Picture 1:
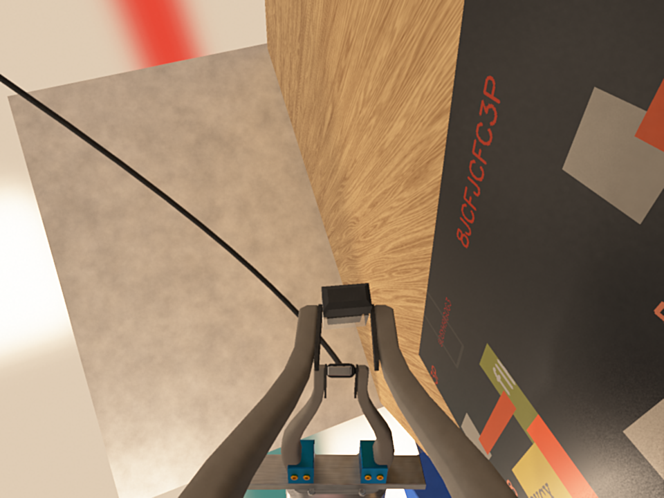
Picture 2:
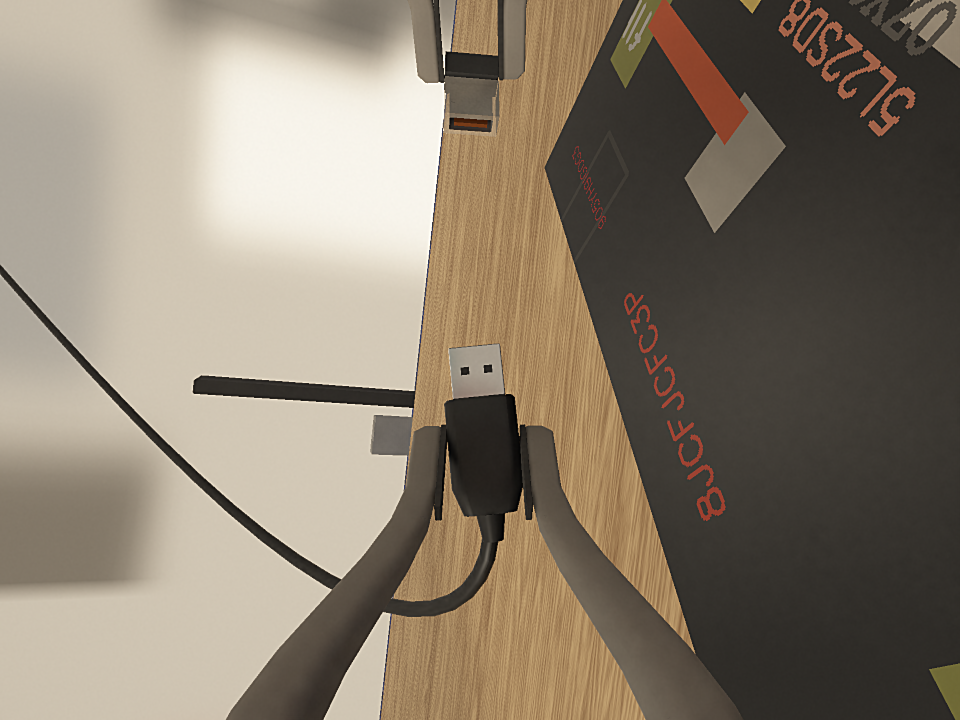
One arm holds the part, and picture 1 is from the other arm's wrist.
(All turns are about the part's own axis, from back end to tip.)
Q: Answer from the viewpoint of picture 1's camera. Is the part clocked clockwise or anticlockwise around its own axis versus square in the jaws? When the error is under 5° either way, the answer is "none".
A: none
